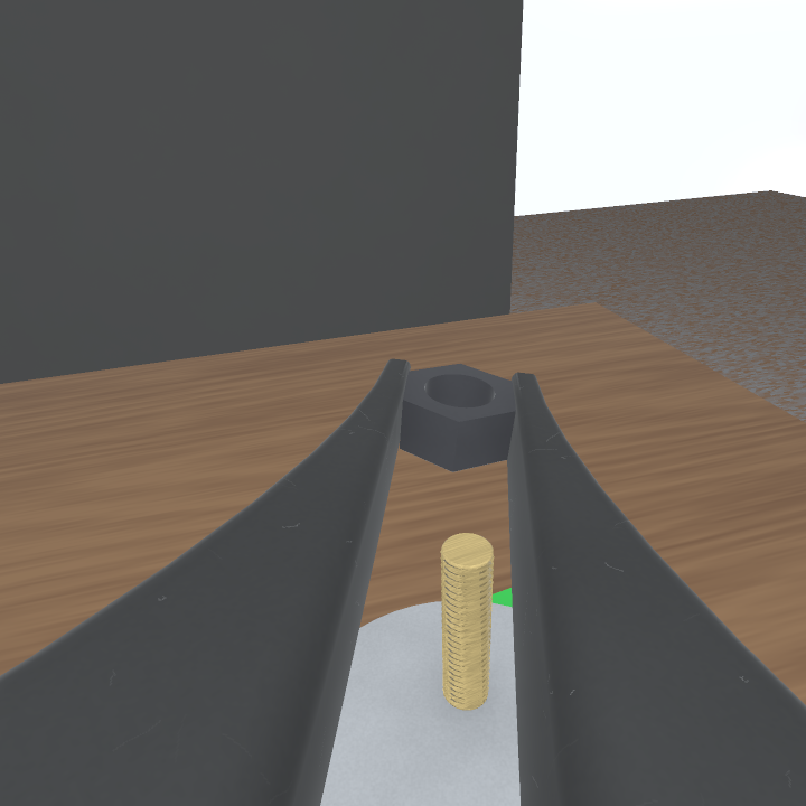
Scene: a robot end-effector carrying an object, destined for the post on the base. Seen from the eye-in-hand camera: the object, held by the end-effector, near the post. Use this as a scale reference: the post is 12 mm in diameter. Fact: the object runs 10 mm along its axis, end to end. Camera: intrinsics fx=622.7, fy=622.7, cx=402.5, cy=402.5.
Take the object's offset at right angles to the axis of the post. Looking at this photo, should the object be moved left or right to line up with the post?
It should be moved right.
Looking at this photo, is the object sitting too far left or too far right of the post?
It's sitting too far left.
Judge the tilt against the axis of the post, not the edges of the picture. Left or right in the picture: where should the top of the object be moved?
Left
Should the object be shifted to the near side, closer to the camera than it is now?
No
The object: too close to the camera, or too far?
Too close
